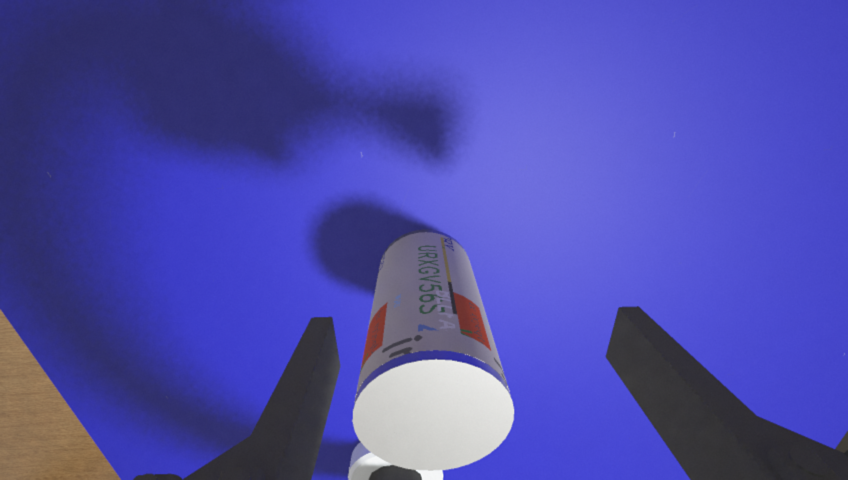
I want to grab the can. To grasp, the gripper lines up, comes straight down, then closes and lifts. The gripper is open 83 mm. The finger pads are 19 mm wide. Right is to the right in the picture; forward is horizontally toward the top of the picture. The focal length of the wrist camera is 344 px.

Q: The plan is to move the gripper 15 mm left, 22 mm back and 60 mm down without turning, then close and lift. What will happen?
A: It slips out as the fingers close.

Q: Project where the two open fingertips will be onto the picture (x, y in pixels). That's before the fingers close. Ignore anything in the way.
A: (337, 293) and (507, 287)

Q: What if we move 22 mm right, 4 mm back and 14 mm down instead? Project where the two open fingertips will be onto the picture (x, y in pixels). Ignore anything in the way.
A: (411, 321) and (650, 312)

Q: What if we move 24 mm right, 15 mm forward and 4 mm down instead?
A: (414, 293) and (694, 283)
